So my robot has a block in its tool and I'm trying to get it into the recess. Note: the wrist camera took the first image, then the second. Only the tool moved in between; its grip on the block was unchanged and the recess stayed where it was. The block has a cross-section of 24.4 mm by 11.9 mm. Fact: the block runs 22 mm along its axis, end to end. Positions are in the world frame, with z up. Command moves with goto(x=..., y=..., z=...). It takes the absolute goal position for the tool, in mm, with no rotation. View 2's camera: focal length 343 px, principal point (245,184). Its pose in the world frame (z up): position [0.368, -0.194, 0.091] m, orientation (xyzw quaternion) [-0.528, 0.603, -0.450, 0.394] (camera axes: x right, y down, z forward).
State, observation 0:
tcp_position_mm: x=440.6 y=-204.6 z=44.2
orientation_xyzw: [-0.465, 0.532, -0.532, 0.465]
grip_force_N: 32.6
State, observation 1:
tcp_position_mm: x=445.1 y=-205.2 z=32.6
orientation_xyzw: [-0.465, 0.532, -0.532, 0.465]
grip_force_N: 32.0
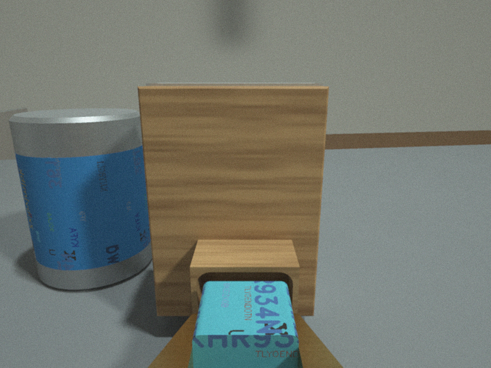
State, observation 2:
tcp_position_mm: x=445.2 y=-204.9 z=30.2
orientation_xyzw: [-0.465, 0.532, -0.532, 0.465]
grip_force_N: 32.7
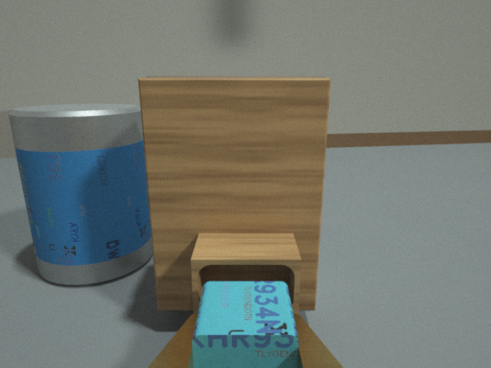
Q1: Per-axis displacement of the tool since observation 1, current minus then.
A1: x=0.1 y=0.3 z=-2.4
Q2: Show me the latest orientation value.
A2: [-0.465, 0.532, -0.532, 0.465]
